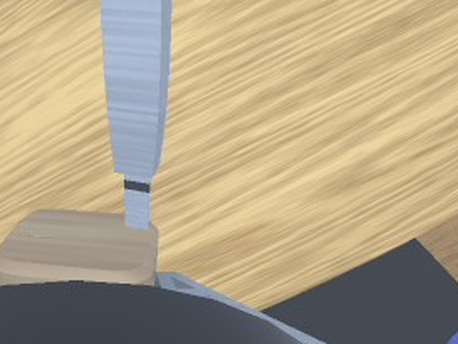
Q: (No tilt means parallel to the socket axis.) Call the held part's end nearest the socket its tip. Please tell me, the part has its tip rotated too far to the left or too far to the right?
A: Too far to the right.

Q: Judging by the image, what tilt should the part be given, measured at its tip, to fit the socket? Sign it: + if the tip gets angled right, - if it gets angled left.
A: -3°

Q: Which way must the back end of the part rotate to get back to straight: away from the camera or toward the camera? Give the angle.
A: Away from the camera, 16°

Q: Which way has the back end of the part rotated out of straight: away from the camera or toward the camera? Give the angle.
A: Toward the camera, 16°

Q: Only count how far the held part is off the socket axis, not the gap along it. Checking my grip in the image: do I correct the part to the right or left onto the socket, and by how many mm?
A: Left, 17.7 mm

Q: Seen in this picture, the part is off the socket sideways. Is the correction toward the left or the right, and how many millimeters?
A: Toward the left, 17.7 mm

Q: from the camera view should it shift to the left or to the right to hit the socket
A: to the left
